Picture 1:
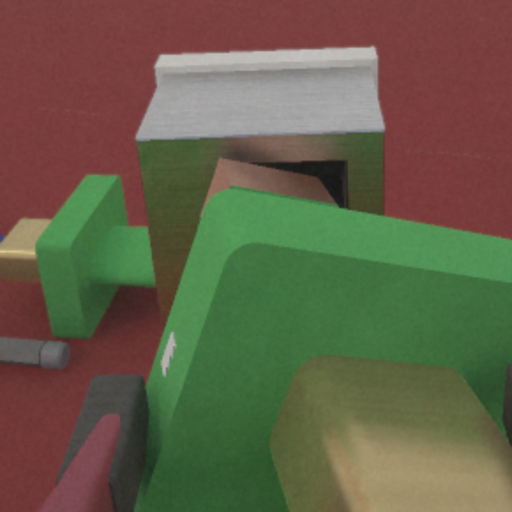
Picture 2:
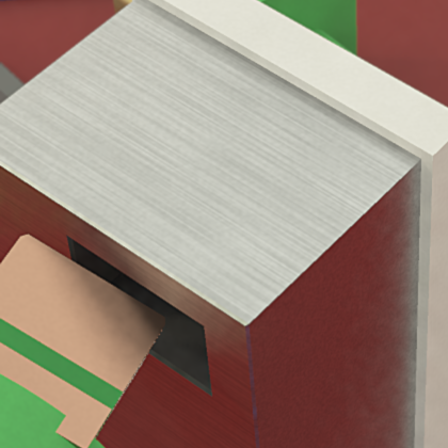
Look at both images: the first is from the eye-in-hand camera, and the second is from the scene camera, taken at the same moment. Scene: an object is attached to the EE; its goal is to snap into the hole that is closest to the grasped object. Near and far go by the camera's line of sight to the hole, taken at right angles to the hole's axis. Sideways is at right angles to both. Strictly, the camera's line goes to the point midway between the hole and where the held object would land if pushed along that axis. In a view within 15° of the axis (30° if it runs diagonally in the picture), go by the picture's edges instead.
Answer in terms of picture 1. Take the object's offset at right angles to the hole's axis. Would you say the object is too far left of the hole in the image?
Yes
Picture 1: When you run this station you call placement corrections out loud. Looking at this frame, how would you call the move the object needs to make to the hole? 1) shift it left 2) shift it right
2
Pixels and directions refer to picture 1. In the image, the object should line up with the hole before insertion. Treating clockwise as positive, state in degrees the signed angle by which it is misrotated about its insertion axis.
+22°
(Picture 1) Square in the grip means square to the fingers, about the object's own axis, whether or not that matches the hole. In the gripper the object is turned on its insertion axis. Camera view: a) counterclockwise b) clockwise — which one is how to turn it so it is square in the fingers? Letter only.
a
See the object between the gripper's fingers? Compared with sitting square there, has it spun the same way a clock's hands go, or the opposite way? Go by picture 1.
It has spun the same way as a clock's hands, by 22°.
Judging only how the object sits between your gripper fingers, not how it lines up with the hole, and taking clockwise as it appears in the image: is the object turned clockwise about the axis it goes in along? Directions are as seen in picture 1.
Yes
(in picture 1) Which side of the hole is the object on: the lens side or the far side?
the lens side
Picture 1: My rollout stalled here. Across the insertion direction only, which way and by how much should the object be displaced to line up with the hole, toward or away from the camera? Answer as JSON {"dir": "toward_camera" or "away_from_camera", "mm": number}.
{"dir": "away_from_camera", "mm": 1.9}
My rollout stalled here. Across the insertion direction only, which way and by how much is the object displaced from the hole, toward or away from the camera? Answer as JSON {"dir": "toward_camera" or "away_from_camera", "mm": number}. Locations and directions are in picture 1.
{"dir": "toward_camera", "mm": 1.9}
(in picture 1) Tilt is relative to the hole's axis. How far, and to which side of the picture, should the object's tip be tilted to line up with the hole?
16° to the right
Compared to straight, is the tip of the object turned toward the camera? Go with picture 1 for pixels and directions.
No
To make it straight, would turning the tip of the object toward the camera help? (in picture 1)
Yes
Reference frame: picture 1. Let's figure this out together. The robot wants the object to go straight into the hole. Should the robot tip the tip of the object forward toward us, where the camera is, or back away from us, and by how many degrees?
Forward toward us, 4 degrees.
